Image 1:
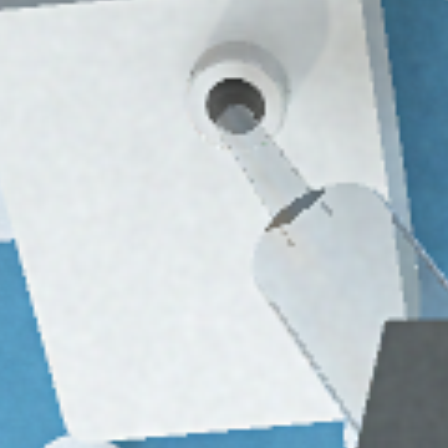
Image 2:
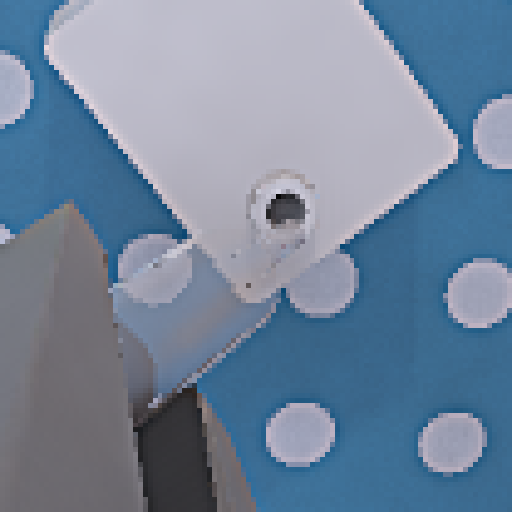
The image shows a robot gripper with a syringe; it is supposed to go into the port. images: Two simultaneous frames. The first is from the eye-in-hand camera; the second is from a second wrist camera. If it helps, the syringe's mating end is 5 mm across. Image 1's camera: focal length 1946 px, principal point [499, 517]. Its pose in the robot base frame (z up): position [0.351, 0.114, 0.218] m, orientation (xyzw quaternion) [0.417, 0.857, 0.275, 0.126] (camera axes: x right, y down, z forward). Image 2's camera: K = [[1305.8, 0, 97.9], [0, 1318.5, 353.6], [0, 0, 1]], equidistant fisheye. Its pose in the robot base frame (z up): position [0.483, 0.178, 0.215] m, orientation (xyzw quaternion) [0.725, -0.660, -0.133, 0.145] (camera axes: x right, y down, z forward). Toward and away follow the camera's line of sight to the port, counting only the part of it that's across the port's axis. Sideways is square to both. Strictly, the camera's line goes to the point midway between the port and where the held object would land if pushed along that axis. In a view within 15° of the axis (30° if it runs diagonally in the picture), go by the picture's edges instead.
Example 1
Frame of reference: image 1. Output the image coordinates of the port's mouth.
[235, 106]
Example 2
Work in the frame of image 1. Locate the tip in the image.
[233, 121]
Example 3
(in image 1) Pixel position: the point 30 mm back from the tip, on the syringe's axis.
[368, 309]
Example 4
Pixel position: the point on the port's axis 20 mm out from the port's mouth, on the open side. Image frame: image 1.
[215, 191]
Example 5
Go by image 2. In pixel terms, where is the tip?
[292, 232]
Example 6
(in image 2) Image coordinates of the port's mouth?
[286, 212]
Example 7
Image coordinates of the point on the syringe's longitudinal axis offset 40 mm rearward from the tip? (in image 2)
[155, 332]
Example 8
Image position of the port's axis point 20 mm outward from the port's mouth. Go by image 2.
[306, 254]
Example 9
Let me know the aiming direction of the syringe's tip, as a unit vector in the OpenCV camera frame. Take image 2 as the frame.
[0.53, -0.37, 0.76]
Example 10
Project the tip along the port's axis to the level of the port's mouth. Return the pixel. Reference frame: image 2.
[287, 219]
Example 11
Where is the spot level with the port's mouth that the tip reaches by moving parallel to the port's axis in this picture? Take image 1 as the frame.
[239, 96]
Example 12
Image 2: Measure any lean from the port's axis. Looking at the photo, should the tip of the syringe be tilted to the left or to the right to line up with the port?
To the left.
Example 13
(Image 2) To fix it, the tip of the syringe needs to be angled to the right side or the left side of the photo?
It needs to be angled to the left side.
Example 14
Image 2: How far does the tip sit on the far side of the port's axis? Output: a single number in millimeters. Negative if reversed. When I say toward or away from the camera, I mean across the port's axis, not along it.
1.2
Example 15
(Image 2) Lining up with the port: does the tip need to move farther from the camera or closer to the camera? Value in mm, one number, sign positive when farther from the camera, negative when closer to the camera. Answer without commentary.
-1.2
